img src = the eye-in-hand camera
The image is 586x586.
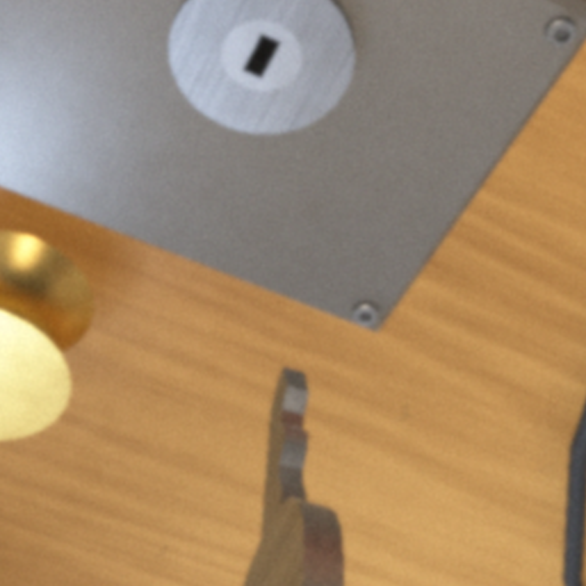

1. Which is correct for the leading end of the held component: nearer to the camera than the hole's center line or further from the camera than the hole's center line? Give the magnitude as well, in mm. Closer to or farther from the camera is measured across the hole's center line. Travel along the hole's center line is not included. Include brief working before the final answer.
Tip at (291, 375), hole at (261, 56)
Gap along the axis ≈ 53.9 mm
Pushed straight in, it lands at (308, 128)
Its miss has a component of 66.8 px further from the camera
Scale that way ≈ 5.35 px/mm
Offset = 66.8 / 5.35 = 12.5 mm
So: 12.5 mm further
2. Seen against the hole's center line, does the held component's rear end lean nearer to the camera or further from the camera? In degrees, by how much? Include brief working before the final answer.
Tip at (291, 375)
20 mm back along its center line: (283, 517)
If it were straight, that would be at (281, 521)
The difference has a component of 4.1 px nearer to the camera
At about 6.34 px/mm, that's 4.1 / 6.34 = 0.6 mm
Its rear end leans asin(0.6 / 20) = 2° that way, so its tip points further from the camera
So: 2° nearer
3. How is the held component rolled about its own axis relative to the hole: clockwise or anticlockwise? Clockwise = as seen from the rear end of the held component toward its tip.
anticlockwise
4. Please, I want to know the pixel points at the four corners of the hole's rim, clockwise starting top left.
(261, 33), (281, 42), (261, 78), (242, 70)
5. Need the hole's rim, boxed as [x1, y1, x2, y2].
[242, 33, 281, 78]
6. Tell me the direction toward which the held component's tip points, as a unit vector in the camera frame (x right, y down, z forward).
[0.01, -0.49, 0.87]
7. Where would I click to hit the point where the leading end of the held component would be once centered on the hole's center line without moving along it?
(224, 288)
